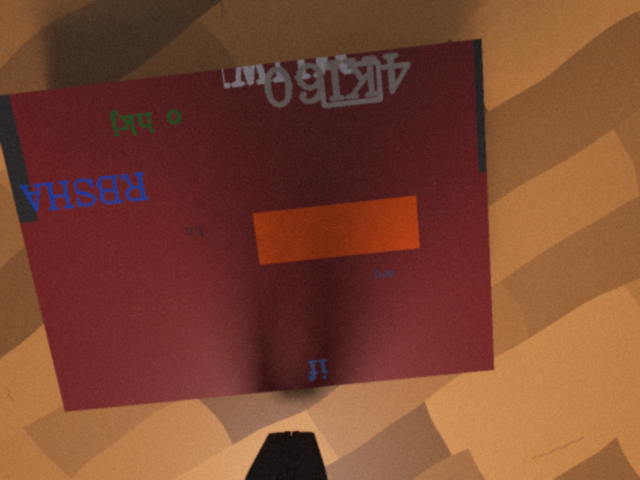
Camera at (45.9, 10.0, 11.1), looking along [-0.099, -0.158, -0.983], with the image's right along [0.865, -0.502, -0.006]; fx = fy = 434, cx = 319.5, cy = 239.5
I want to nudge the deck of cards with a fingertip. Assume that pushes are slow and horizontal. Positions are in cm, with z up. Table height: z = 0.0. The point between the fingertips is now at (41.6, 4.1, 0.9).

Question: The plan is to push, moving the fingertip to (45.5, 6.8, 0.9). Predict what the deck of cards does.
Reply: It slides, and turns counterclockwise by about 25° (seen from above).
